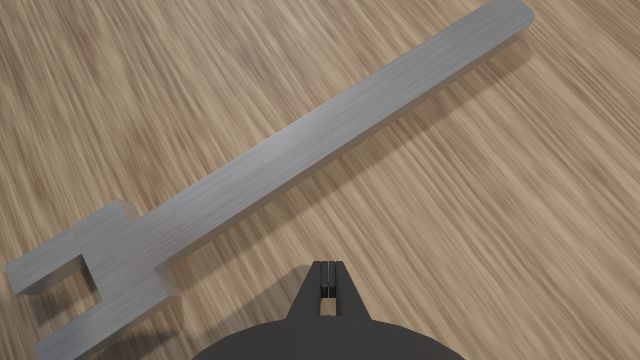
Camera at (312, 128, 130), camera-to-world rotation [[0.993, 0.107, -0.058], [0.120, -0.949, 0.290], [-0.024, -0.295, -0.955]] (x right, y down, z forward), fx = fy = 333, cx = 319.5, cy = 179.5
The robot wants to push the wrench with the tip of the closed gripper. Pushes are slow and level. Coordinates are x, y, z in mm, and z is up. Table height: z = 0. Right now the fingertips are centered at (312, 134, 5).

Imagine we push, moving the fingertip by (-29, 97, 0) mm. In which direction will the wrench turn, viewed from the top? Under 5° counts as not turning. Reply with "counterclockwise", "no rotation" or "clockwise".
counterclockwise
